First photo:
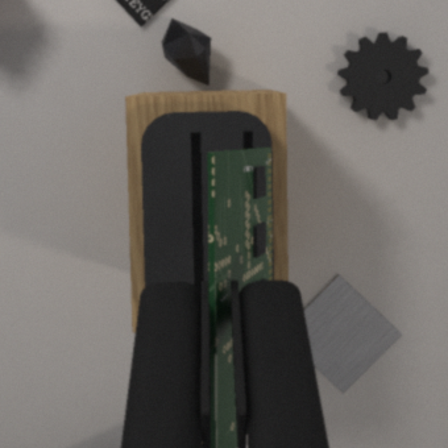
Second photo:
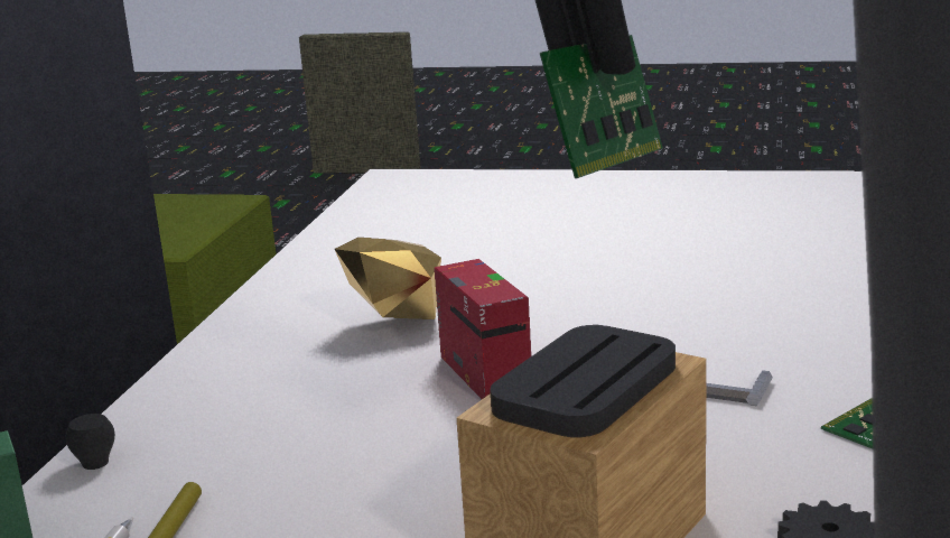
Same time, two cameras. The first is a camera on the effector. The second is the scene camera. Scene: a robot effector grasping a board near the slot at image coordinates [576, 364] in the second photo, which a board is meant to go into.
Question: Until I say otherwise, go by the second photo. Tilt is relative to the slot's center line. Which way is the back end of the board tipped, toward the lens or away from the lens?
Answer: Away from the lens
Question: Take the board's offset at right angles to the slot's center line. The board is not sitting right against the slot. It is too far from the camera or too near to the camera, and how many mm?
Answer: Too near to the camera, by 7 mm.
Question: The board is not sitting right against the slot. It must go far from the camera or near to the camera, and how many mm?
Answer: Far from the camera, by 7 mm.
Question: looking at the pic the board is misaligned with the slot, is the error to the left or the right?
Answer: to the right
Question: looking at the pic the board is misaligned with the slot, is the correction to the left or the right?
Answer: to the left
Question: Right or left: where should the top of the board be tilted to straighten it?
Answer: right
